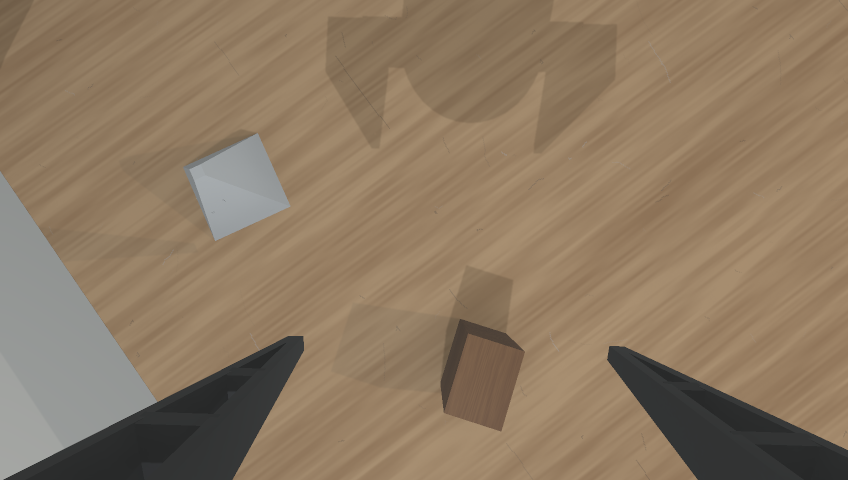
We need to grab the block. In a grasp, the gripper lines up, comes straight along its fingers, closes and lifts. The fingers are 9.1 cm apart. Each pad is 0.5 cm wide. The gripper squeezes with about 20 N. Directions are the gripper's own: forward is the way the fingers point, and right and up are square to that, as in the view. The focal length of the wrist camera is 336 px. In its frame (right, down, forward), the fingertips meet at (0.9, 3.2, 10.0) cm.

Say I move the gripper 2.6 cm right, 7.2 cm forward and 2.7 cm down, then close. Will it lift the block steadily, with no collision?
No.

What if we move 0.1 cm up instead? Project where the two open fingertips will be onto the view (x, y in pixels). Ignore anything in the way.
(303, 341) and (608, 351)

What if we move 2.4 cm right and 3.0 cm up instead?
(382, 249) and (708, 259)
